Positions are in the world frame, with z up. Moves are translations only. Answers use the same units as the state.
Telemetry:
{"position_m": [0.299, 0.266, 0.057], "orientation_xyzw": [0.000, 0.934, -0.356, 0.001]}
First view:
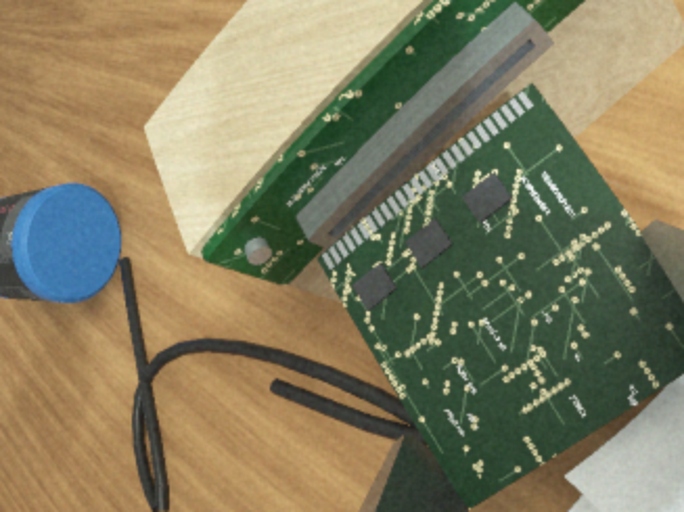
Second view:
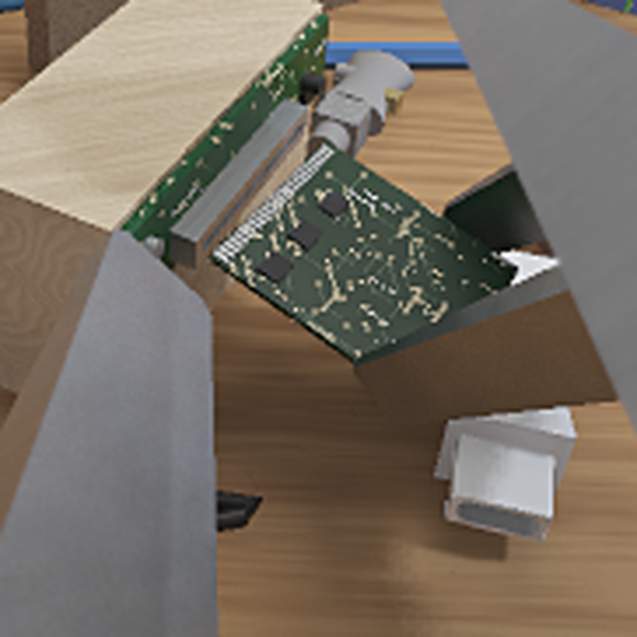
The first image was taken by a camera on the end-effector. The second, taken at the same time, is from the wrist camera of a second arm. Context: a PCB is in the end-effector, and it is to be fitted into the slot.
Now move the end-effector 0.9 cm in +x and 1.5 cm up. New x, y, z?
[0.308, 0.266, 0.072]
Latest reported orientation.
[0.000, 0.934, -0.356, 0.001]
